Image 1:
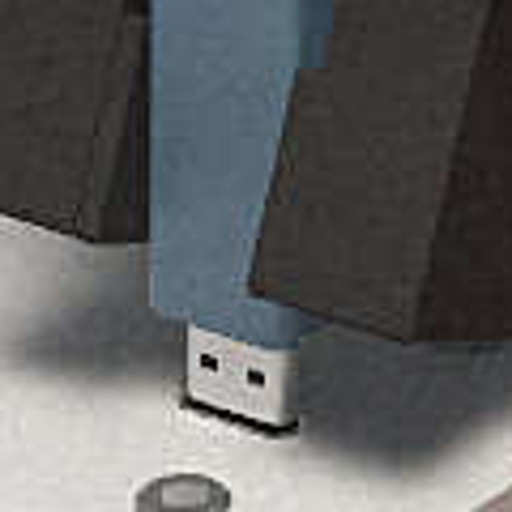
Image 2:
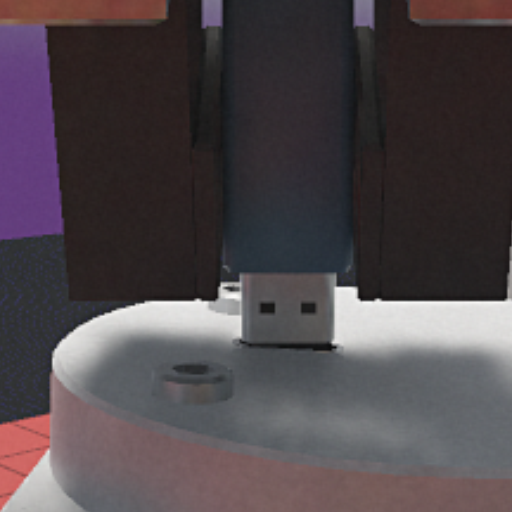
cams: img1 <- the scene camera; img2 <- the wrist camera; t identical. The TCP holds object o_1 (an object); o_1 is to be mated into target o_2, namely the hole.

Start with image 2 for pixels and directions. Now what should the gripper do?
Tilt the object's tail end 3 degrees to the right, pivoting on its tip. Roll it 5 degrees clockwise, as seen from its tail end. Then push it straight in.
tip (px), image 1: (242, 406)
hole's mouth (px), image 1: (241, 411)
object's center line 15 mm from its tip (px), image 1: (246, 205)
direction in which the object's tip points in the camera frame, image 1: [-0.08, 0.85, 0.52]
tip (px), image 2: (288, 341)
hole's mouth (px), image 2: (288, 344)
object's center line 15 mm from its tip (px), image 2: (288, 174)
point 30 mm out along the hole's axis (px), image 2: (304, 6)
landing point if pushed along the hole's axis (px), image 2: (287, 345)
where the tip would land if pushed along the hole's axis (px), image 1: (242, 411)
